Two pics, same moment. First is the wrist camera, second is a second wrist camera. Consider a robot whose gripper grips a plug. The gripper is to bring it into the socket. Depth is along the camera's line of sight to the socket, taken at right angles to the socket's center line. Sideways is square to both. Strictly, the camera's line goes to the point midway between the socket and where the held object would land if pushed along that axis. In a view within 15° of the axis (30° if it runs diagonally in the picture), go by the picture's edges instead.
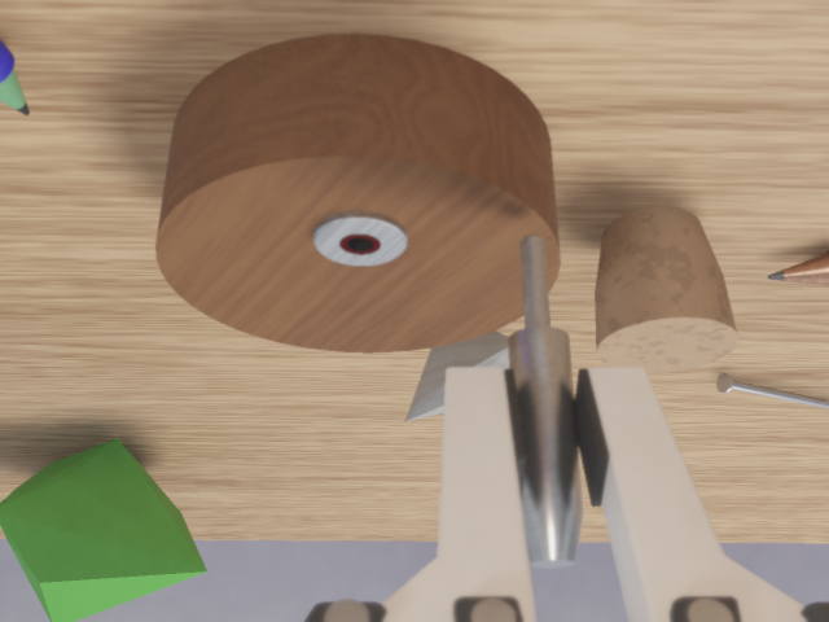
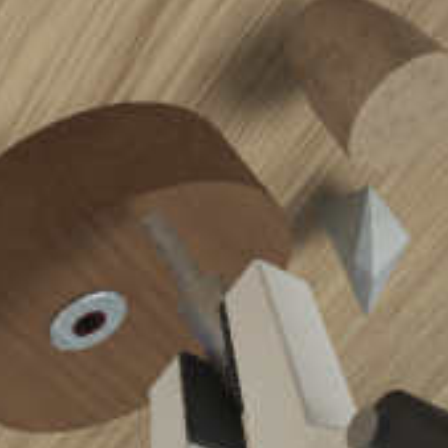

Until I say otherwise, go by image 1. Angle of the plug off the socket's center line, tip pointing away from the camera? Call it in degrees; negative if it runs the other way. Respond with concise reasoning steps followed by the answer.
If it were straight, the plug would be seen about 60° from end-on
It's seen about 60° from end-on
Its rear end leans 60 - 60 = 0°
Final answer: 0
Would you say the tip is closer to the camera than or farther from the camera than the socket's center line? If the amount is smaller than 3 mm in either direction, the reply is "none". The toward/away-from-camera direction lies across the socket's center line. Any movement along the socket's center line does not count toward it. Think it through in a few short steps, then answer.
Image 1: tip at (532, 238), socket at (360, 244)
Image 2: tip at (150, 217), socket at (89, 323)
Let g be the gap along the axis, d the offset away from image 1's camera, and s the offset to the right in image 1
s ≈ 28.7 mm
In image 1 it looks -1.9 mm out along the axis: 0.86 g + 0.5 d - 0.05 s = -1.9
In image 2 it looks 17.6 mm across the axis (right is positive): 0.68 d + 0.73 s = 17.6
Solving: g = 2.3 mm, d = -4.9 mm
Final answer: closer
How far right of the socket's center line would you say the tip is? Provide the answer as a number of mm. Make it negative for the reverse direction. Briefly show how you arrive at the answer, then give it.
Tip at (532, 238), socket at (360, 244)
Gap along the axis ≈ 2.5 mm
Pushed straight in, it lands at (531, 225)
Its miss has a component of 171.3 px right
Scale that way ≈ 5.96 px/mm
Offset = 171.3 / 5.96 = 28.7 mm
Final answer: 28.7
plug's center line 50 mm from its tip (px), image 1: (552, 549)
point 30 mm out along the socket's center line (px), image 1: (354, 410)
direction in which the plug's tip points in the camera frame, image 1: [0.00, -0.90, 0.44]
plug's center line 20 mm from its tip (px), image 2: (208, 304)
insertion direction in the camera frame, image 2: [-0.42, -0.70, 0.58]
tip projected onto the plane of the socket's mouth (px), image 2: (143, 208)
